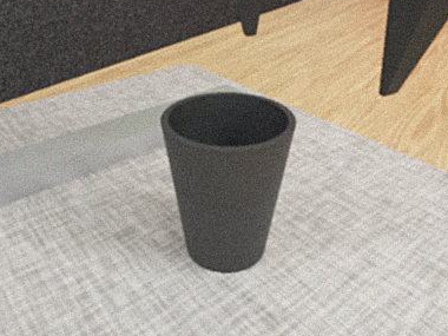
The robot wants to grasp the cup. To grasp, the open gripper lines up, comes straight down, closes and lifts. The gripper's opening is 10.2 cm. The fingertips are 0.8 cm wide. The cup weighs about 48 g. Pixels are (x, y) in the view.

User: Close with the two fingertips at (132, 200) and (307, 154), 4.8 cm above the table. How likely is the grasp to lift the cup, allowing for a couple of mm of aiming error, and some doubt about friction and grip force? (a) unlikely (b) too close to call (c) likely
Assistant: c
